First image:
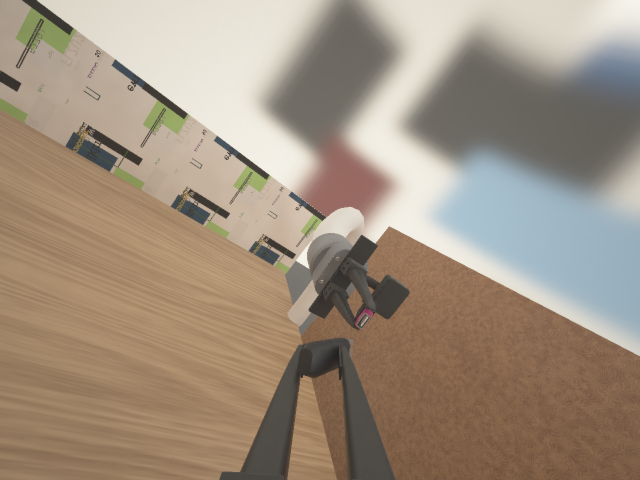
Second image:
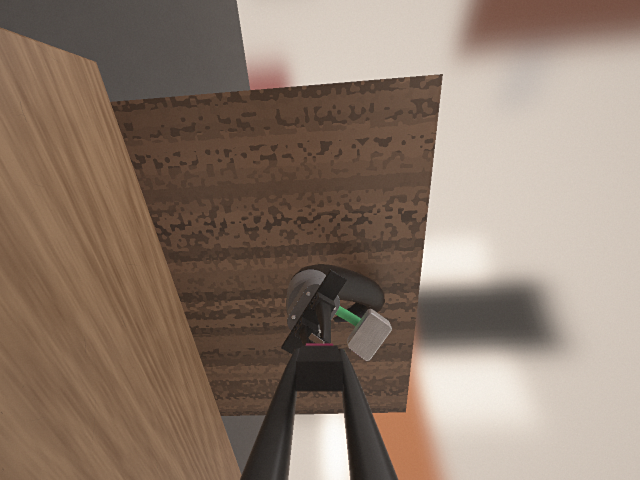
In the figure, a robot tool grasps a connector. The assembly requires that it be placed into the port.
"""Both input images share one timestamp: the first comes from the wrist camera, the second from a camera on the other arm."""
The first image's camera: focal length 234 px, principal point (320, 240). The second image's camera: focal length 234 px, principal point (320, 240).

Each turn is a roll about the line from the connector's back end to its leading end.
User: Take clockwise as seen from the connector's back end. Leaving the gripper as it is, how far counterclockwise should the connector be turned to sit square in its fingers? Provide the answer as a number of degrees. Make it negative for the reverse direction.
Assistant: 7
